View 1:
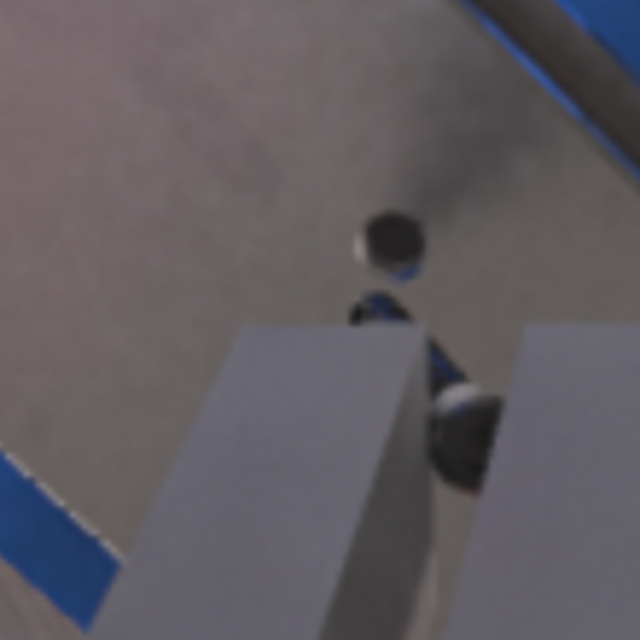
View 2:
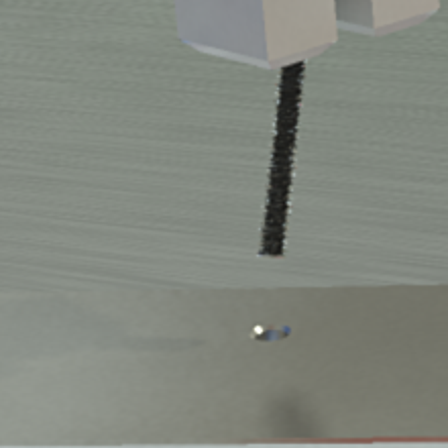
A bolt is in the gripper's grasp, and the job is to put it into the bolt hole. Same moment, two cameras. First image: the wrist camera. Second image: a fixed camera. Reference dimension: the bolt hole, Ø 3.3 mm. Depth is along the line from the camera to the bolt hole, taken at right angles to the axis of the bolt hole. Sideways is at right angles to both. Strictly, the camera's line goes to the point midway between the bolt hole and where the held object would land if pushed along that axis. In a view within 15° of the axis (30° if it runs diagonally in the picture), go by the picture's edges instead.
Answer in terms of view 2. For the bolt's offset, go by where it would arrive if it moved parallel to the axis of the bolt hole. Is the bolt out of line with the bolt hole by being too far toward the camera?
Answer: Yes
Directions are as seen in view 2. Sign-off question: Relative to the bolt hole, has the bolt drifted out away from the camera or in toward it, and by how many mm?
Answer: In toward the camera, 0.8 mm
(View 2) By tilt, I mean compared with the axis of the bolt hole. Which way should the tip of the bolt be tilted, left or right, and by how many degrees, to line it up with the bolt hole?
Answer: Right, 12 degrees
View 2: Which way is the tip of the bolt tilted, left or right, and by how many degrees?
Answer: Left, 12 degrees
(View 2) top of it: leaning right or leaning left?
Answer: right
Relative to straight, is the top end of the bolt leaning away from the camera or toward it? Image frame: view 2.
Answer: It leans 17 degrees away from the camera.
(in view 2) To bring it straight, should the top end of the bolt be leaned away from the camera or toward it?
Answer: Lean it 17 degrees toward the camera.
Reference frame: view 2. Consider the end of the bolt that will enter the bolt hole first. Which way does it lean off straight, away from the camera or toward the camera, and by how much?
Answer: Toward the camera, 17°
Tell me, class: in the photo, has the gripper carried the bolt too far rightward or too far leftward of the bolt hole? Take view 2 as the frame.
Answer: It has carried it too far rightward.
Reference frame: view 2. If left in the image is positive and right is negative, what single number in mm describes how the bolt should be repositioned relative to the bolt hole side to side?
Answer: +0.7 mm
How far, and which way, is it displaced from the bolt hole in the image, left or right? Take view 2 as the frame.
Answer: 0.7 mm right
